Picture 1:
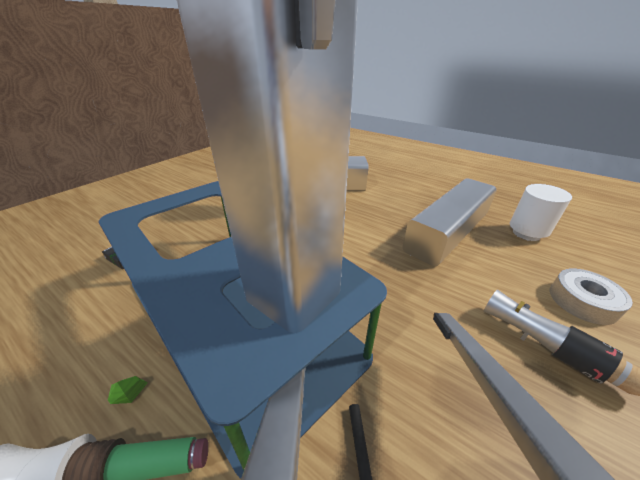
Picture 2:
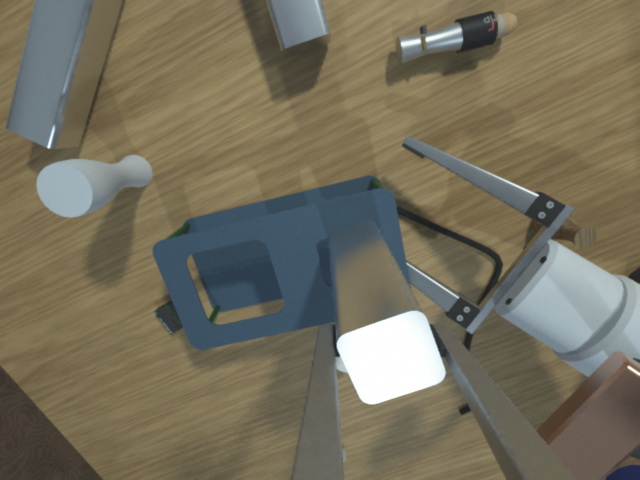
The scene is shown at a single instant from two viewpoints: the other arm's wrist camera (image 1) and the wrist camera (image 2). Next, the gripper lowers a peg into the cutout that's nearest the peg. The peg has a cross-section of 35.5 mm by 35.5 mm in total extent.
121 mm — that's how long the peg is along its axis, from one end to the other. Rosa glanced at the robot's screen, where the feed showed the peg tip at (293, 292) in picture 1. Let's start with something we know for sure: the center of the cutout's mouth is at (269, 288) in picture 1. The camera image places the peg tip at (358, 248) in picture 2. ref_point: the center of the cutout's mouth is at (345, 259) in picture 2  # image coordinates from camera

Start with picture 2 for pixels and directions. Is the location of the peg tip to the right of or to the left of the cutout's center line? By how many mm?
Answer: right, 10.8 mm

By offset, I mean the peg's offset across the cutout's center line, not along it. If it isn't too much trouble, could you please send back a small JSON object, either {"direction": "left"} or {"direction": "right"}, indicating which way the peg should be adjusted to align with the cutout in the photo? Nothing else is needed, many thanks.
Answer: {"direction": "left"}

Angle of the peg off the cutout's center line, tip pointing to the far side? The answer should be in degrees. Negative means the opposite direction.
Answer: -0.8

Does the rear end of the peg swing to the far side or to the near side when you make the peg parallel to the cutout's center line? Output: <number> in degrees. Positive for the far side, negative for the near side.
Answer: -0.8

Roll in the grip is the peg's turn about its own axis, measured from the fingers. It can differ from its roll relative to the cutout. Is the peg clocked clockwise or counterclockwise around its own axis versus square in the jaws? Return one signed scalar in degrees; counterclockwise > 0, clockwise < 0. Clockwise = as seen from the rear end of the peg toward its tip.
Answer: 22.2

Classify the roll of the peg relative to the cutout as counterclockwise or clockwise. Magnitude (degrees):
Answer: counterclockwise, 8.5°

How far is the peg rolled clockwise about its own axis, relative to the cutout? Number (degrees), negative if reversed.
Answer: -8.5

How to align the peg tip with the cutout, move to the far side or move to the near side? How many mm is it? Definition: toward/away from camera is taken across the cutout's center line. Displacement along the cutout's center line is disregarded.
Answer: far side, 6.7 mm
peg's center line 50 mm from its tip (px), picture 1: (286, 201)
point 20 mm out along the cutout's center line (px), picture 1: (265, 256)
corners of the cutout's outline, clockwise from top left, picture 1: (217, 286), (277, 255), (321, 289), (258, 332)
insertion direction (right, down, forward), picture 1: [-0.01, 0.81, 0.59]
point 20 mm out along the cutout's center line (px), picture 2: (347, 271)
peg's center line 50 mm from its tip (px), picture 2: (367, 278)
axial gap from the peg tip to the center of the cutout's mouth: 0.4 mm
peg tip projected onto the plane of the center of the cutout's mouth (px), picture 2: (358, 248)
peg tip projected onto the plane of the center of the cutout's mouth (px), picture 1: (293, 293)

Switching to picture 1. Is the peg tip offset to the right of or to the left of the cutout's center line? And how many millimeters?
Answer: right, 11.5 mm

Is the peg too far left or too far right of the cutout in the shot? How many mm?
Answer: Right, 11.5 mm
